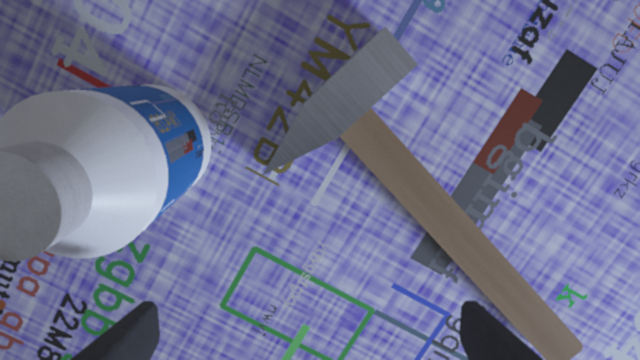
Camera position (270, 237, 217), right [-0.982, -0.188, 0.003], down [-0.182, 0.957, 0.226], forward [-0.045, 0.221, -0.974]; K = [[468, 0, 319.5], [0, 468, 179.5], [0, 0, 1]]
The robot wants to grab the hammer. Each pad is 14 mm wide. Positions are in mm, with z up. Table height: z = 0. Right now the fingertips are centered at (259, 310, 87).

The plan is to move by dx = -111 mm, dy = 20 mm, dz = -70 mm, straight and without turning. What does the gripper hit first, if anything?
Nothing
